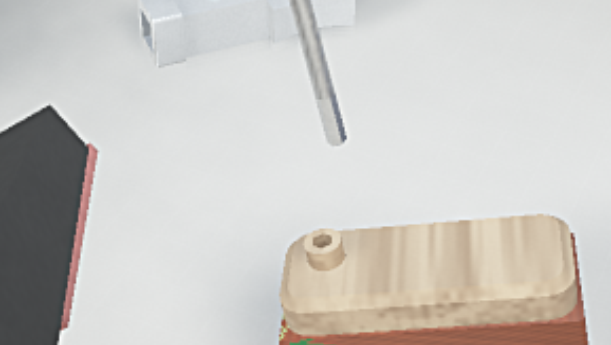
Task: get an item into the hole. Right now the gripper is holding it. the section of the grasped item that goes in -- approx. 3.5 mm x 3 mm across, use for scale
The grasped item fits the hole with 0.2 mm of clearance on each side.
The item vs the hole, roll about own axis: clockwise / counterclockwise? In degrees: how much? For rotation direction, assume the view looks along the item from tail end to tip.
Unclear from this view: probably between 34.0° clockwise and 5.0° counterclockwise. I'd look again from closer, or from another side.
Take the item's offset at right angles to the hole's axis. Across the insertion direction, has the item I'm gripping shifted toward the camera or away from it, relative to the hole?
It has shifted toward the camera.
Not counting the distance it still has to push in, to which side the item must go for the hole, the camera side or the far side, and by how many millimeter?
To the far side, 2 mm.
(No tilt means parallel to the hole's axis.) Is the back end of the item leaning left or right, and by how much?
Left, 1.5°
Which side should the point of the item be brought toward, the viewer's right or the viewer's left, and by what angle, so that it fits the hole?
The viewer's left, 1.5°
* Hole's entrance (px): (322, 240)
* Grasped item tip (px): (337, 141)
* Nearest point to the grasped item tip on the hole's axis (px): (297, 144)
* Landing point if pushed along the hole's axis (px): (359, 238)
